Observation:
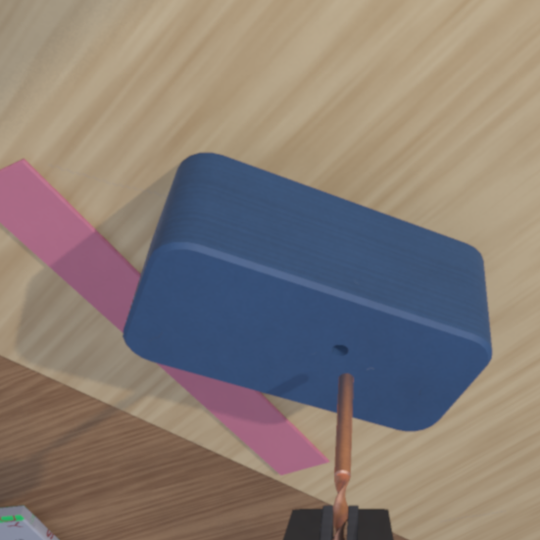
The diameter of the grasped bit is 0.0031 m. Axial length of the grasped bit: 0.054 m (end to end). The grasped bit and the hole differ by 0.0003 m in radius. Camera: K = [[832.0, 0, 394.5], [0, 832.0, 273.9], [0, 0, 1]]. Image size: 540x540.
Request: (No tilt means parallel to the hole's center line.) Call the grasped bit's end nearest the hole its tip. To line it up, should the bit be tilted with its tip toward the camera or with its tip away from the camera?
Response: Tilt it 4° with its tip toward the camera.
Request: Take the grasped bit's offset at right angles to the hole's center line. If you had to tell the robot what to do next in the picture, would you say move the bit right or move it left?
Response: I'd say move it left.
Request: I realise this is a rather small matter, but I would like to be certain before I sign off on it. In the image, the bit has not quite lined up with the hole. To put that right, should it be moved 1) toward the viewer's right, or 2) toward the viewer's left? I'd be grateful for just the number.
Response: 2
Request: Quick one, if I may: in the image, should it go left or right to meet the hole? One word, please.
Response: left
